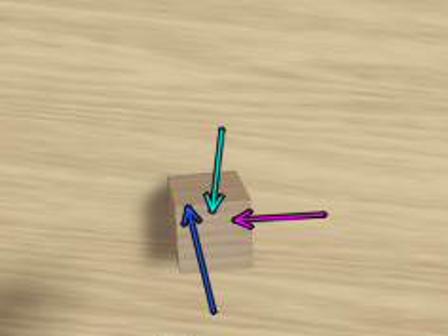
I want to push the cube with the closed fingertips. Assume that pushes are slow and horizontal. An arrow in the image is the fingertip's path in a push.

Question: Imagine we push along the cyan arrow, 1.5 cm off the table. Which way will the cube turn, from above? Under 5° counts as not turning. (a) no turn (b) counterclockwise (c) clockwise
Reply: a
